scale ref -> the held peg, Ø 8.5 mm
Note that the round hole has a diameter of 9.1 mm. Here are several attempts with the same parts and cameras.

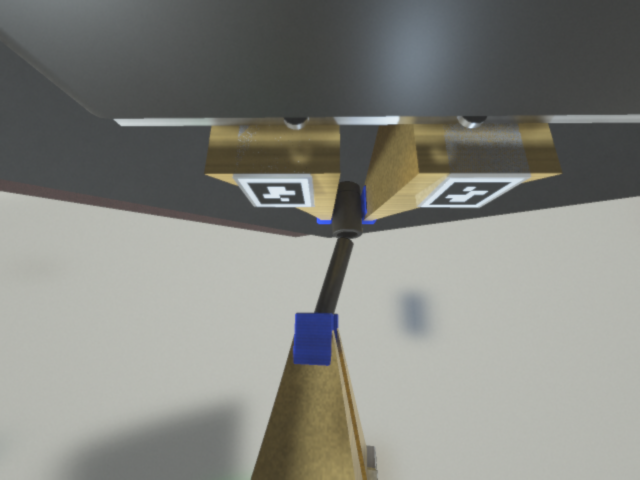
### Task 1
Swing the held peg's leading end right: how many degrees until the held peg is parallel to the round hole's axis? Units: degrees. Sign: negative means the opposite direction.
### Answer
-16
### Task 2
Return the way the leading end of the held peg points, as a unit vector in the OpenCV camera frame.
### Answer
[0.31, -0.86, 0.40]
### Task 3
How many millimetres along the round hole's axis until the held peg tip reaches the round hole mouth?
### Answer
2.3 mm

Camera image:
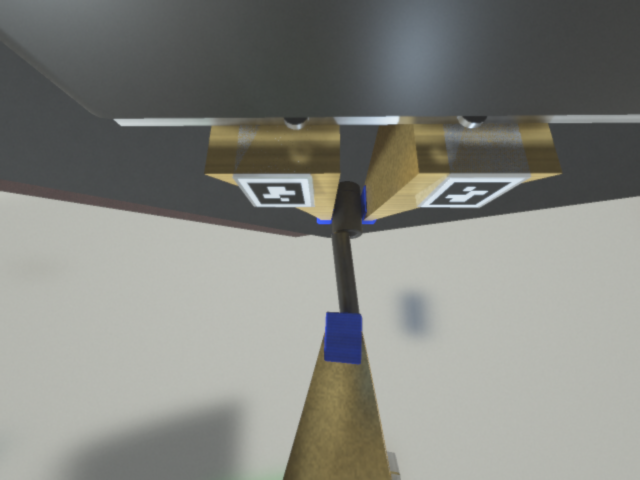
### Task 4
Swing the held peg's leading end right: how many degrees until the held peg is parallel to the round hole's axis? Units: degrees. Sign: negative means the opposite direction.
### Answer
6
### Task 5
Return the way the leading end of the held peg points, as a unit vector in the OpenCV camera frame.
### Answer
[-0.10, -0.97, 0.22]
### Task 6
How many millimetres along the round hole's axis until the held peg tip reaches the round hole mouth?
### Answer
0.7 mm

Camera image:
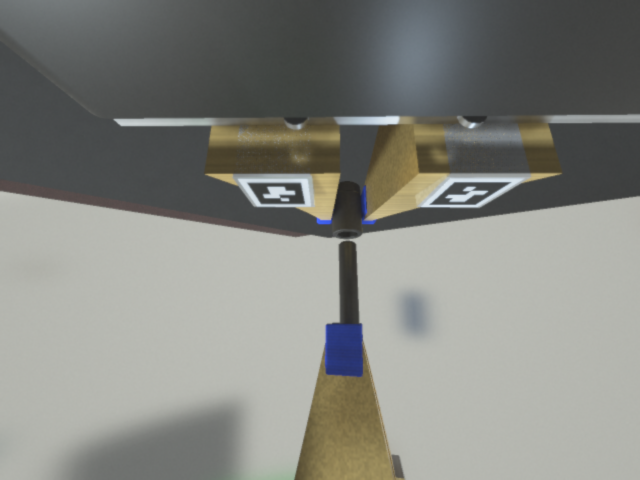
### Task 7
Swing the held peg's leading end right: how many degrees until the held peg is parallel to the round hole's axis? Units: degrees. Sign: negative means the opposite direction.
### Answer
0
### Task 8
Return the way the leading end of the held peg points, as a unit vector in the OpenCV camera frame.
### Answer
[0.02, -0.95, 0.33]
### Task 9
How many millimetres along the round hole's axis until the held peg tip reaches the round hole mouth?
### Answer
4.0 mm

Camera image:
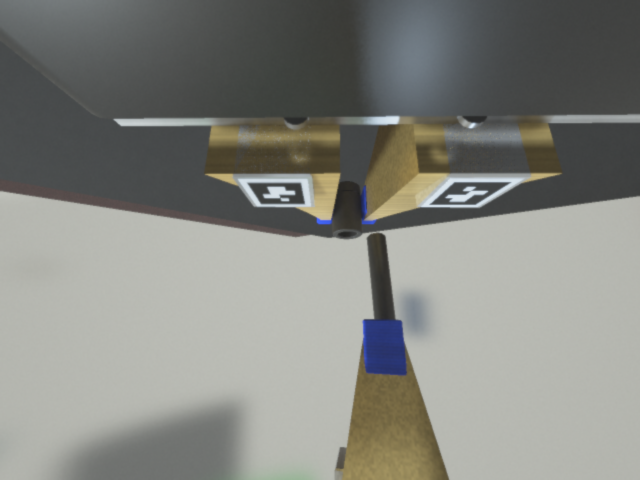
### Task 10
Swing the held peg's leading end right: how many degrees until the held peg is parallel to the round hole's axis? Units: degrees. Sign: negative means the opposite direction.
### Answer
2
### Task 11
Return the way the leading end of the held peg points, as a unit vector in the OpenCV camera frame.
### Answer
[-0.01, -0.94, 0.34]
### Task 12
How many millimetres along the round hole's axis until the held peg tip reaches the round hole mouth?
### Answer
2.0 mm

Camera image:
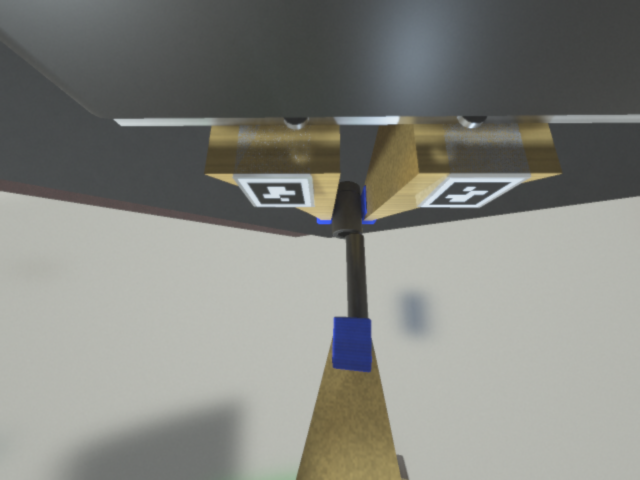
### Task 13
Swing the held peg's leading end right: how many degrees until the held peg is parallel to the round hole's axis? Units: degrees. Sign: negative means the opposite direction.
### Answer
0
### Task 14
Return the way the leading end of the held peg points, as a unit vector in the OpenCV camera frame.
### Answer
[0.02, -0.95, 0.33]
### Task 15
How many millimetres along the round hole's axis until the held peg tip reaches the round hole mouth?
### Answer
1.5 mm
